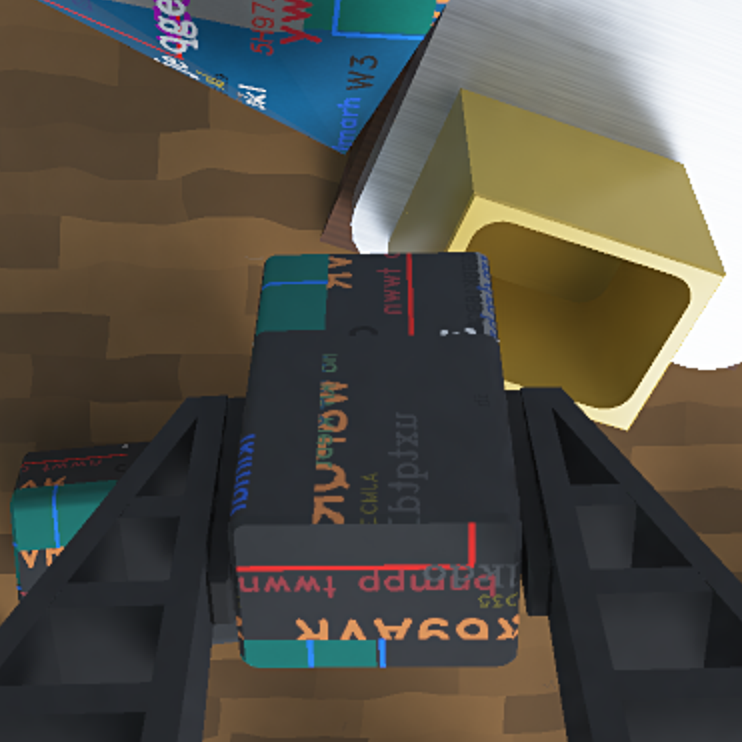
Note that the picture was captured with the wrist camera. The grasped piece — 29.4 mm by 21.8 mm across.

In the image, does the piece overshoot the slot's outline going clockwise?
No.
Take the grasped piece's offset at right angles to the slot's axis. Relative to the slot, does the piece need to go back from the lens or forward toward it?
Back from the lens, 15 mm.
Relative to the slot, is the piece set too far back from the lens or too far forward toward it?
Too far forward toward the lens, 15 mm.
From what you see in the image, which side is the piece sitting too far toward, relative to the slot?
The left
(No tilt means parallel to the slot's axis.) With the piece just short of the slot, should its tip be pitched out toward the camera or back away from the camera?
Out toward the camera
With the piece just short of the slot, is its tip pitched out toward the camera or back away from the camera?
Back away from the camera
